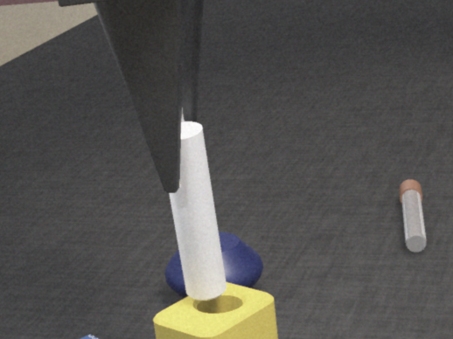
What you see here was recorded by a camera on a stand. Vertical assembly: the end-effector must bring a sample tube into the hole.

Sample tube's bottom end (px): (206,290)
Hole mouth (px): (219,301)
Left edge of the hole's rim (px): (196,304)
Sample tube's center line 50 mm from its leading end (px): (187,173)
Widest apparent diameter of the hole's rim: 46 px
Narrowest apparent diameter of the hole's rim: 19 px
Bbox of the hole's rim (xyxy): [196, 291, 242, 312]
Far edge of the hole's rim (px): (218,292)
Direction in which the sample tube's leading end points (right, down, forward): [0.18, 0.87, 0.46]
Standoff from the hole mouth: 0.0040 m
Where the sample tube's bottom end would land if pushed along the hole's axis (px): (207,300)
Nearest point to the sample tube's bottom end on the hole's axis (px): (218,292)
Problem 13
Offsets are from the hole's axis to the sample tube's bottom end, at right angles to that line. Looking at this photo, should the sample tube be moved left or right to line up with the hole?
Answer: It should be moved right.
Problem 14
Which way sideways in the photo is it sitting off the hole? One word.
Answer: left
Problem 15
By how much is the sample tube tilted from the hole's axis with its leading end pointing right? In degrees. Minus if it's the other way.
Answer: 2
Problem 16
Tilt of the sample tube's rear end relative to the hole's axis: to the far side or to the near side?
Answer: Near side
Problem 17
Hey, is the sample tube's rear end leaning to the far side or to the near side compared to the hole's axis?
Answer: Near side
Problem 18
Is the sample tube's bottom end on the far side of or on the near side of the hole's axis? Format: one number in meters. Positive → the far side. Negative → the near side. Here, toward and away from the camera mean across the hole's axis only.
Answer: 0.0027
